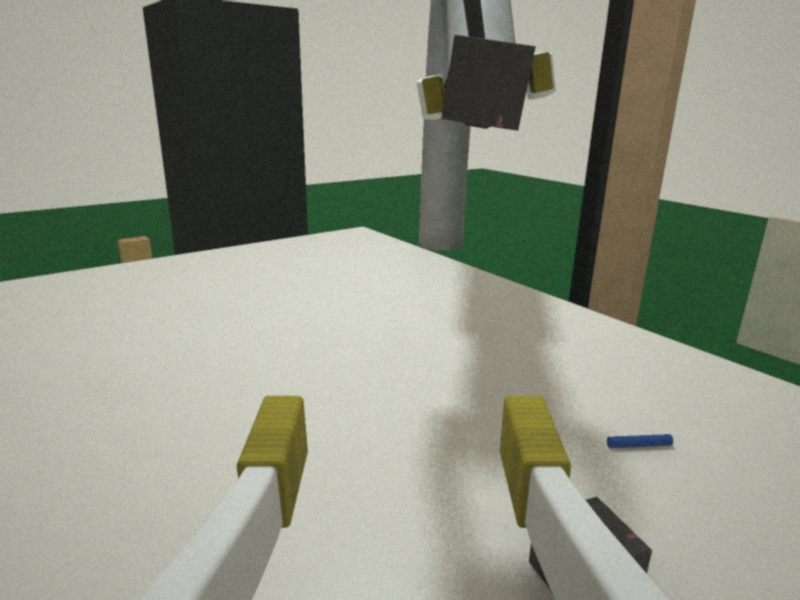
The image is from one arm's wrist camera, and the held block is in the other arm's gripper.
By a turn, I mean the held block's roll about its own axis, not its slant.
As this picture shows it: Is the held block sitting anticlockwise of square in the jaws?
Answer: no
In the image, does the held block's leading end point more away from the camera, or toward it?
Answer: toward
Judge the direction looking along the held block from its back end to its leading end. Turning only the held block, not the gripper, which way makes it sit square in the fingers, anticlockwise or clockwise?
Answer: clockwise
